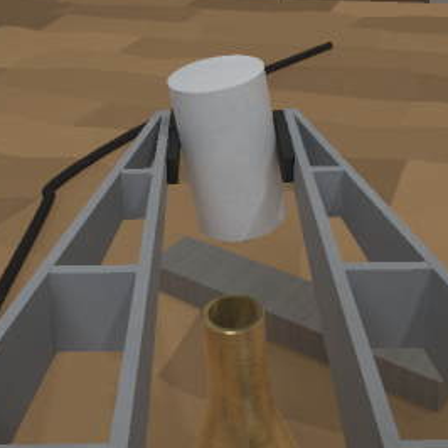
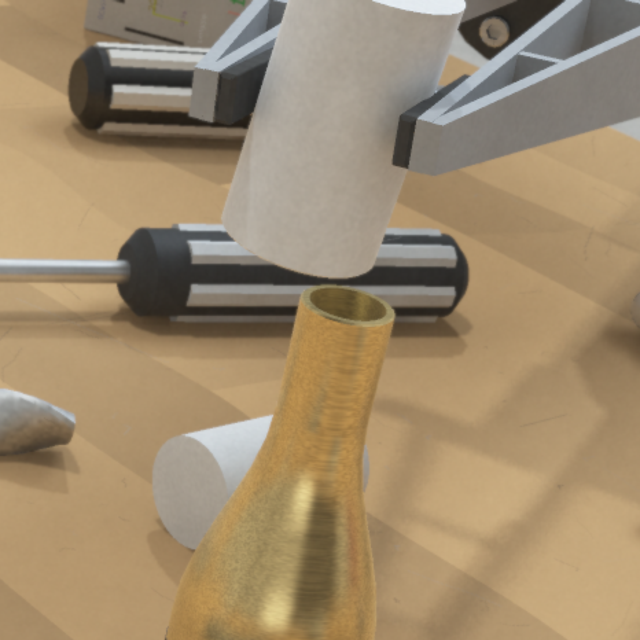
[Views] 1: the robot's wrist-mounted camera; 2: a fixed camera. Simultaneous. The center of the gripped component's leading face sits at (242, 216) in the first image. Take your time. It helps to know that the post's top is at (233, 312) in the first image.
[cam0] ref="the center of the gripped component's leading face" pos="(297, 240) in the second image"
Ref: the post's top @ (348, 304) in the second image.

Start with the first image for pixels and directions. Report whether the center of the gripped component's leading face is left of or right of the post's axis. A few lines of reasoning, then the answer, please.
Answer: Lower end at (242, 216), post at (233, 312)
Gap along the axis ≈ 11.4 mm
Pushed straight on, it lands at (246, 265)
Its miss has a component of 16.2 px right
Scale that way ≈ 5.12 px/mm
Offset = 16.2 / 5.12 = 3.2 mm
So: Right

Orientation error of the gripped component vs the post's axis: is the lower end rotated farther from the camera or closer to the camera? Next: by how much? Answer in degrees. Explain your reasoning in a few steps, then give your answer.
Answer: Lower end at (242, 216)
30 mm back along its center line: (216, 77)
If it were straight, that would be at (232, 75)
The difference has a component of 0.3 px closer to the camera
At about 1.84 px/mm, that's 0.3 / 1.84 = 0.2 mm
Its tail end leans asin(0.2 / 30) = 0° that way
So: 0°

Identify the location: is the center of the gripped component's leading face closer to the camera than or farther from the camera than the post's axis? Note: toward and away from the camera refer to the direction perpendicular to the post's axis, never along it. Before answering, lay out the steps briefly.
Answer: The first image: lower end at (242, 216), post at (233, 312)
The second image: lower end at (297, 240), post at (348, 304)
Let g be the gap along the axis, d the offset away from the first image's camera, and s the offset to the right in the first image
s ≈ 3.2 mm
In the first image it looks 17.9 mm out along the axis: 0.8 g + 0.6 d - 0.01 s = 17.9
In the second image it looks 5.7 mm out along the axis: 0.93 g - 0.35 d + 0.1 s = 5.7
Solving: g = 11.3 mm, d = 14.8 mm
So: Farther

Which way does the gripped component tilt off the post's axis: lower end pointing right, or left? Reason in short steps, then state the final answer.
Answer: Lower end at (242, 216)
30 mm back along its center line: (216, 77)
If it were straight, that would be at (232, 75)
The difference has a component of 16.6 px left
At about 5.39 px/mm, that's 16.6 / 5.39 = 3.1 mm
Its tail end leans asin(3.1 / 30) = 6° that way, so its lower end points right
So: Right
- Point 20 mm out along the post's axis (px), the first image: (225, 218)
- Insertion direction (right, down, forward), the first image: [0.08, 0.93, 0.35]
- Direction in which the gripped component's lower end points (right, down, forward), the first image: [0.18, 0.92, 0.35]
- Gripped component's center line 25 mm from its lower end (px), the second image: (366, 32)
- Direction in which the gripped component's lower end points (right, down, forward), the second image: [-0.26, 0.82, 0.51]
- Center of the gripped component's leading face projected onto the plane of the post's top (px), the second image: (277, 331)
